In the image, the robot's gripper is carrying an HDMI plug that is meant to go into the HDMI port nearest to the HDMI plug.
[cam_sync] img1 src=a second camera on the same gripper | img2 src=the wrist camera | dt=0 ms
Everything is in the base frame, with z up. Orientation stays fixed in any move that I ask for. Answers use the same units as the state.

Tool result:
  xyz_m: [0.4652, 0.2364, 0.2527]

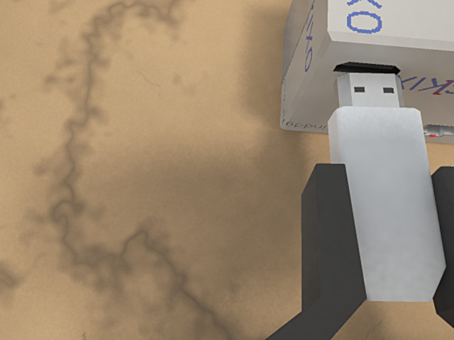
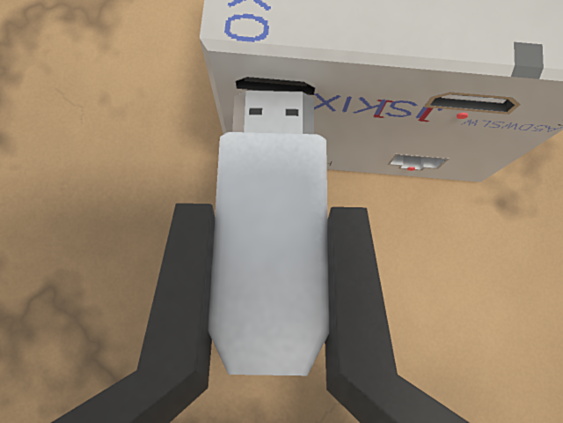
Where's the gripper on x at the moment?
0.4652
